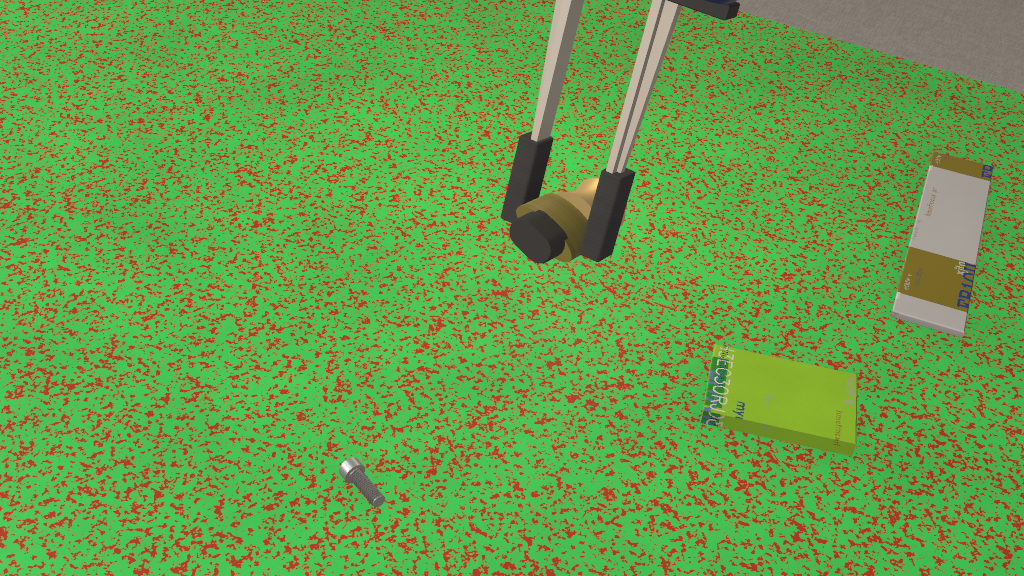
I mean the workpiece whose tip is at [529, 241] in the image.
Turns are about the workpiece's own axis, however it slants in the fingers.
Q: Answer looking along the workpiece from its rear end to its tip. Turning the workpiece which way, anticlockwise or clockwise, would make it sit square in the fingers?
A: clockwise
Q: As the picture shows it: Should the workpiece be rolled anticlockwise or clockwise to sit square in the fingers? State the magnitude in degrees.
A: anticlockwise, 22.0°
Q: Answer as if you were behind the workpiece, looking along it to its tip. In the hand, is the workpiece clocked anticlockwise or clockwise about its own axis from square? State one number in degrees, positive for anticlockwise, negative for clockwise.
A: 22.0
